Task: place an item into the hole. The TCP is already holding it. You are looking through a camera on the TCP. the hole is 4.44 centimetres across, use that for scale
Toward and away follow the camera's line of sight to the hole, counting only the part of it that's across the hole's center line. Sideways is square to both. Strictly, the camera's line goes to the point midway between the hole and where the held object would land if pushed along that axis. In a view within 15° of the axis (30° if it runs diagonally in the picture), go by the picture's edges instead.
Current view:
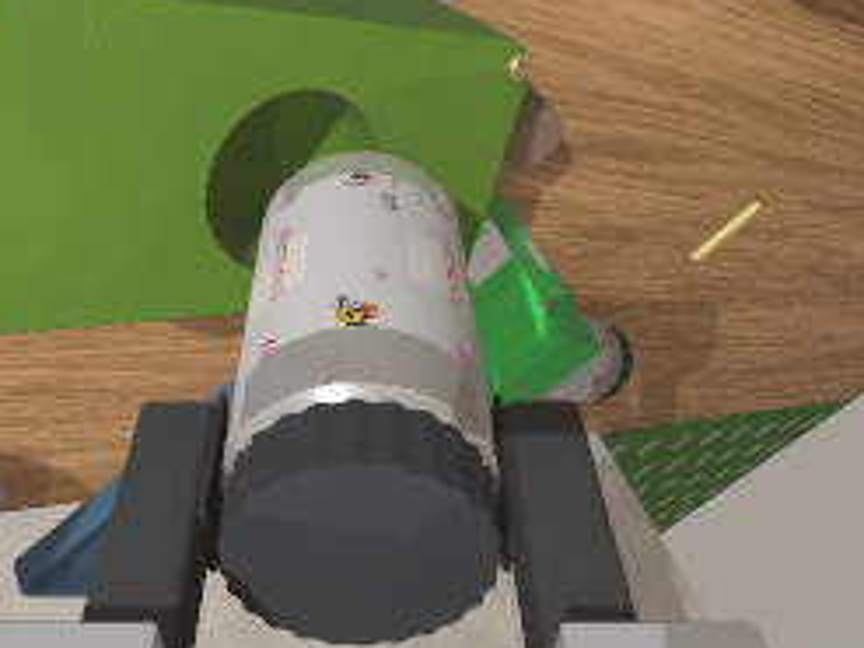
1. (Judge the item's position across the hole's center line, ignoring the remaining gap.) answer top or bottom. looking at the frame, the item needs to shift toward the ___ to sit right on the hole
bottom

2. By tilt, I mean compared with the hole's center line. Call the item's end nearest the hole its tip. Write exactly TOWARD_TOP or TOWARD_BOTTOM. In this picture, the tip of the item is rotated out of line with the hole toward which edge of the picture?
TOWARD_TOP

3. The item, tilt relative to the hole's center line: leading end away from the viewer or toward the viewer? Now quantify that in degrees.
away, 20.5 deg

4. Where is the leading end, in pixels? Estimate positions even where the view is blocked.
[361, 241]

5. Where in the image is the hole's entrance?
[296, 187]

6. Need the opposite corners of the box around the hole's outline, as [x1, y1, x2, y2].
[205, 89, 379, 274]

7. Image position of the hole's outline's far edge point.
[350, 238]

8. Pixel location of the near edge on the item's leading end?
[307, 173]

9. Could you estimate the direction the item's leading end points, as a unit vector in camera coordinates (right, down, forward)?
[0.00, -0.68, 0.73]

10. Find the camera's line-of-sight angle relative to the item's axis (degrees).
30.2 deg

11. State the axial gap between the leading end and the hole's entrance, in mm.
29.4 mm

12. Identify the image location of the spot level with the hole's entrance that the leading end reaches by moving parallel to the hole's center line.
[297, 181]

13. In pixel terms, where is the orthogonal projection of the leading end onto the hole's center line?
[359, 248]

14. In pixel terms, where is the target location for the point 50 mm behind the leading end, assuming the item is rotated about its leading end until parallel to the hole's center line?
[505, 377]

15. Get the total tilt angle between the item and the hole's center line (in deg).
29.7 deg
